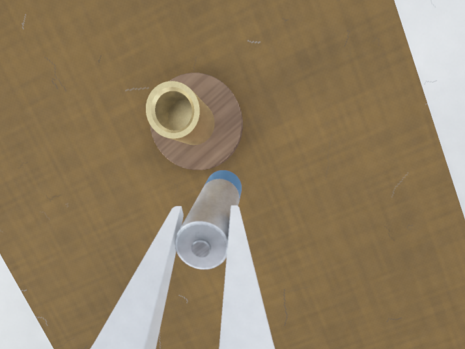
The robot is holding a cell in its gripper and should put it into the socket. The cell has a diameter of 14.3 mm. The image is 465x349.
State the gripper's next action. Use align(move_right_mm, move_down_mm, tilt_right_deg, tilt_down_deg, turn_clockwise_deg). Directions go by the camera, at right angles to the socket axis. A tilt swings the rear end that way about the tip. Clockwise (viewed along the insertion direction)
align(-22.2, -31.2, -1, -15, 0)
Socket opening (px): [172, 110]
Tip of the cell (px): [224, 187]
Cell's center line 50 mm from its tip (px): [201, 247]
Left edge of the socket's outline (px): [154, 110]
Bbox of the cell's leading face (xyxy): [206, 169, 241, 203]
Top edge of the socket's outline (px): [171, 90]
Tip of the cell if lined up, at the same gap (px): [165, 106]
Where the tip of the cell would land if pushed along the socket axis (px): [226, 186]
